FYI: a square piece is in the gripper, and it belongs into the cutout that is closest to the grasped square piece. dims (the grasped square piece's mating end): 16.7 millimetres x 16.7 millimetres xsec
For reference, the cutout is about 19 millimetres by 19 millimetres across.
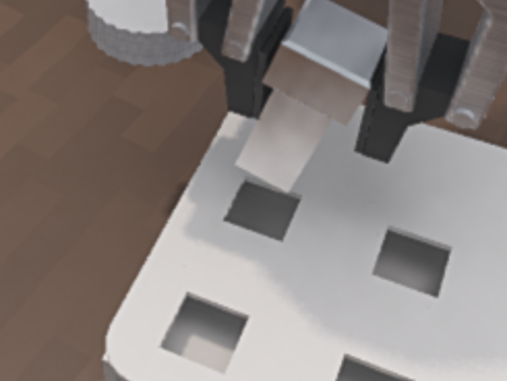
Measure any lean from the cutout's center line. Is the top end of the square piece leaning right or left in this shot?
Right.
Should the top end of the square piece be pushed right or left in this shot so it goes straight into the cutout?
Left.
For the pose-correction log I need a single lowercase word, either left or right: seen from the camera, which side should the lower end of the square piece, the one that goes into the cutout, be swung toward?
right
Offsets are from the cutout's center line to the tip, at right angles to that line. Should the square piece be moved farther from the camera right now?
No
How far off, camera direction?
1.5 mm too far from the camera.
